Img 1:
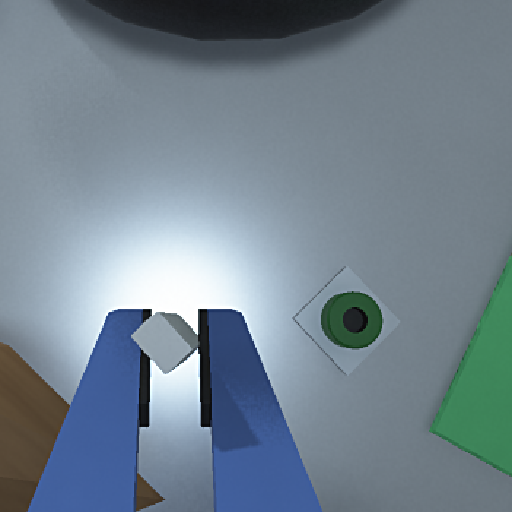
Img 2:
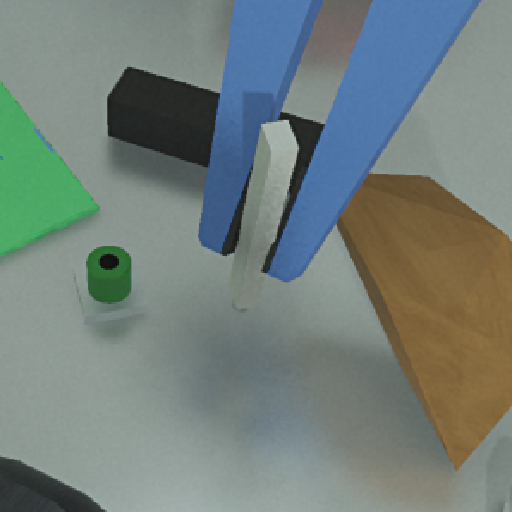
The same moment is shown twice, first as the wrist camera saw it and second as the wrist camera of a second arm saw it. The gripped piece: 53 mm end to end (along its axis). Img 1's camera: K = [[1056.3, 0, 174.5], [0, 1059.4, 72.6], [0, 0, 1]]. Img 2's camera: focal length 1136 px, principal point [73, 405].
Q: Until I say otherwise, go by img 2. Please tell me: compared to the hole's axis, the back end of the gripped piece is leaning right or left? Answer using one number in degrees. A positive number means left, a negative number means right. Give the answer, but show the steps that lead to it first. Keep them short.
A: Tip at [239, 308]
50 mm back along its center line: [277, 147]
If it were straight, that would be at [261, 141]
The difference has a component of 15.8 px right
At about 5.66 px/mm, that's 15.8 / 5.66 = 2.8 mm
Its back end leans asin(2.8 / 50) = 3° that way, so its tip points left
So: -3
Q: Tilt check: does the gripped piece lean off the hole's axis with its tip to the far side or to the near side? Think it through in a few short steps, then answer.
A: If it were straight, the gripped piece would be seen about 37° from end-on
It's seen about 36° from end-on
Its back end leans 37 - 36 = 1° to the near side, so its tip points to the far side
So: far side
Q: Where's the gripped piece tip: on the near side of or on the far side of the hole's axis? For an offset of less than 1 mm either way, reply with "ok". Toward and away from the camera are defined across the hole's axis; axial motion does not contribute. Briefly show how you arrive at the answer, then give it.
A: Tip at [239, 308], hole at [108, 261]
Gap along the axis ≈ 0.2 mm
Pushed straight in, it lands at [239, 308]
Its miss has a component of 42.3 px to the near side
Scale that way ≈ 3.62 px/mm
Offset = 42.3 / 3.62 = 11.7 mm
So: near side
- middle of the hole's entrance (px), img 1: [355, 319]
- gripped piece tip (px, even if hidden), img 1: [183, 336]
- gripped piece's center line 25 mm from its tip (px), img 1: [174, 339]
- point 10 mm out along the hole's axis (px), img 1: [364, 319]
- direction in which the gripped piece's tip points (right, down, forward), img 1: [0.06, 0.23, 0.97]
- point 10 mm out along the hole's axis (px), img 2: [107, 232]
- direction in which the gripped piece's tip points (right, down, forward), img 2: [-0.01, 0.50, 0.87]
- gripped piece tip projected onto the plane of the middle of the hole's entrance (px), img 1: [183, 336]
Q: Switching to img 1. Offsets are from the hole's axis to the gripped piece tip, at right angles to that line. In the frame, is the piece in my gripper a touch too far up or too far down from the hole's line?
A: down
